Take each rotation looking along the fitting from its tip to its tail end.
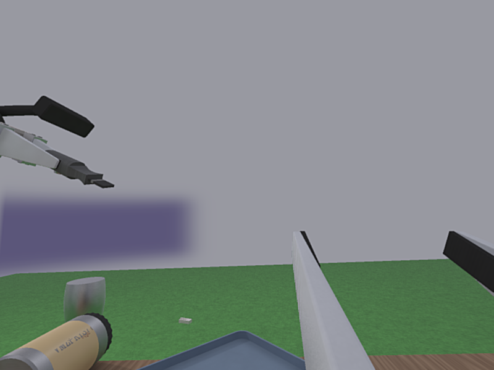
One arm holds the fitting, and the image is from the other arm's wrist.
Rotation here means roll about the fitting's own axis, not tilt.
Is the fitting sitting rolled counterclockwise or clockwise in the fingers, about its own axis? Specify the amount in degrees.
counterclockwise, 16°
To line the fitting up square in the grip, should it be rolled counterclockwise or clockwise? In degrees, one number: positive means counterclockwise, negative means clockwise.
-16
